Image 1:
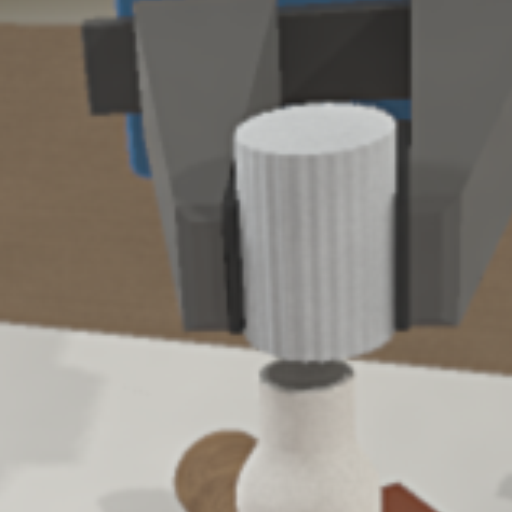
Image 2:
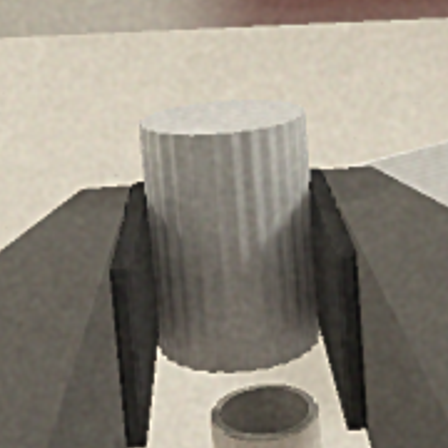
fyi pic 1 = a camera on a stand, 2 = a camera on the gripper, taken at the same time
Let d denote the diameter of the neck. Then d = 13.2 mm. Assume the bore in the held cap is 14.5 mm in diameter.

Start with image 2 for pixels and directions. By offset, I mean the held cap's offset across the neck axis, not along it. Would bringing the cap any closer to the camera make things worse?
No

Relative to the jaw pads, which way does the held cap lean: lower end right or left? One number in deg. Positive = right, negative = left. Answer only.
0

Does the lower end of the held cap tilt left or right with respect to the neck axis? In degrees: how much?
0 degrees

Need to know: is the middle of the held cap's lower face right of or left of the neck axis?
Left

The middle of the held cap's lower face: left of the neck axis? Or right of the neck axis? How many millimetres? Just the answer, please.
Left, 2.2 mm
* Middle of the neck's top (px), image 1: (305, 372)
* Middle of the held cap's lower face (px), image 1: (319, 329)
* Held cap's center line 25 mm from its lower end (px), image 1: (314, 148)
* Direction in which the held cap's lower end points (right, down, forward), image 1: [0.12, 0.85, 0.51]
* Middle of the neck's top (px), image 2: (264, 409)
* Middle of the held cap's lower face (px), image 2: (239, 337)
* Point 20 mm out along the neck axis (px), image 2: (250, 251)
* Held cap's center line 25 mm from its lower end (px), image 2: (223, 137)
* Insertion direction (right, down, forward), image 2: [0.09, 0.98, 0.17]
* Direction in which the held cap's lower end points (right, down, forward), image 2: [0.08, 0.99, 0.13]
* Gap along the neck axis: 7.9 mm
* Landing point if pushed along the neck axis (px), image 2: (244, 397)
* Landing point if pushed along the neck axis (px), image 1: (320, 382)
